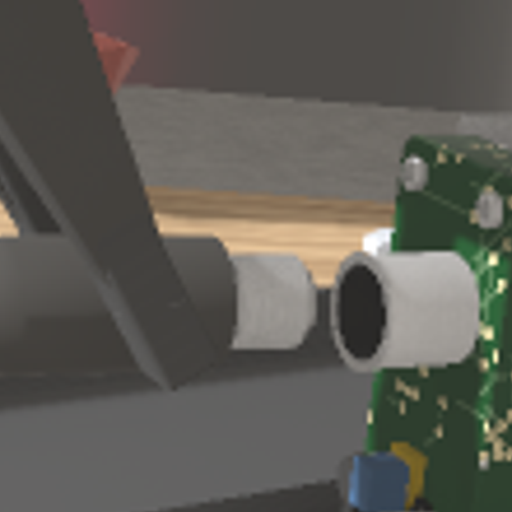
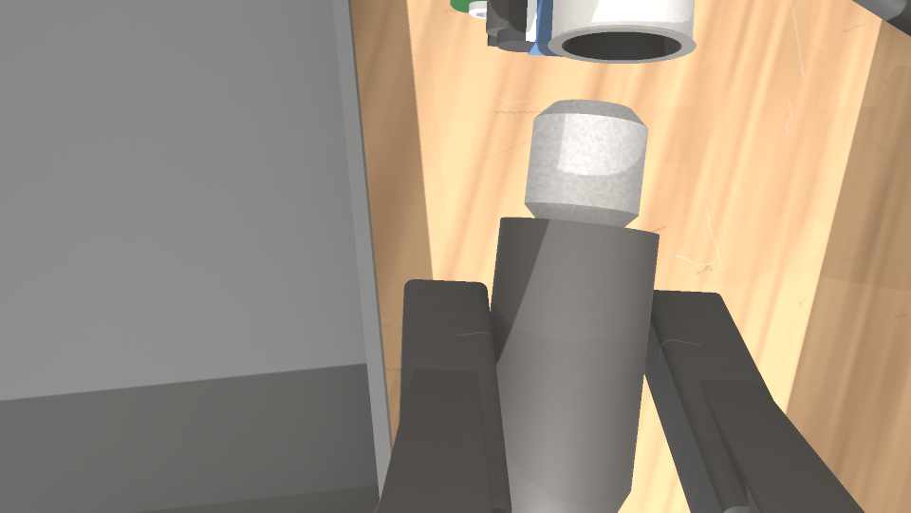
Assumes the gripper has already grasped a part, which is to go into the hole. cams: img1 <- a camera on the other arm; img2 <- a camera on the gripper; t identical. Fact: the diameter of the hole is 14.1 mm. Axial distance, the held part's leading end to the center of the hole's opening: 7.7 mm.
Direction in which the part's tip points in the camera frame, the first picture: [0.85, 0.00, 0.52]
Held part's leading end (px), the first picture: [303, 300]
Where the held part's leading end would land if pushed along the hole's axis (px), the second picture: [595, 42]
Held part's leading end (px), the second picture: [592, 108]
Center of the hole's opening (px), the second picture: [621, 46]
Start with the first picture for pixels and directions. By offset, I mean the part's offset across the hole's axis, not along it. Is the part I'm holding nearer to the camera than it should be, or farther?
It's farther than it should be.
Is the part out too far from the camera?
Yes
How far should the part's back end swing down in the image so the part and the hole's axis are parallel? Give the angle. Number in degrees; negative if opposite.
1
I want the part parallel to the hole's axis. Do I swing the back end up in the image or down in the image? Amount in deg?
Down, 1°
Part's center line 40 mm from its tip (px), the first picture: [26, 306]
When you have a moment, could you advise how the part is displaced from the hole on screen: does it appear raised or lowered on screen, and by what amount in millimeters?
Raised, 2.1 mm
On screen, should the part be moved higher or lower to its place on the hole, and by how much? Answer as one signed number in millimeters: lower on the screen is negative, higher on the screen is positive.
-2.1 mm
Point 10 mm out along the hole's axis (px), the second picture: [617, 131]
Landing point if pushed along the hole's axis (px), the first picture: [350, 297]
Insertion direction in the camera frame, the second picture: [0.05, -1.00, 0.00]
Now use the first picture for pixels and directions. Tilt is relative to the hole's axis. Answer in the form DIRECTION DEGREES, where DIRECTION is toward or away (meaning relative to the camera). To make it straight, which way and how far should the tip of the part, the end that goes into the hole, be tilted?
away 4
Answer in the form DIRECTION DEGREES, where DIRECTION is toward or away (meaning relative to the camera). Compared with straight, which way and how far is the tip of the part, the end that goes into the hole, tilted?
toward 4
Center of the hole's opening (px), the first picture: [360, 312]
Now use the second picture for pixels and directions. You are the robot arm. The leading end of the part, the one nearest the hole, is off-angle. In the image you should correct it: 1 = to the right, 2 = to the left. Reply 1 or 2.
2
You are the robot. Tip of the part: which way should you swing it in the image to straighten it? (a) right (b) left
b
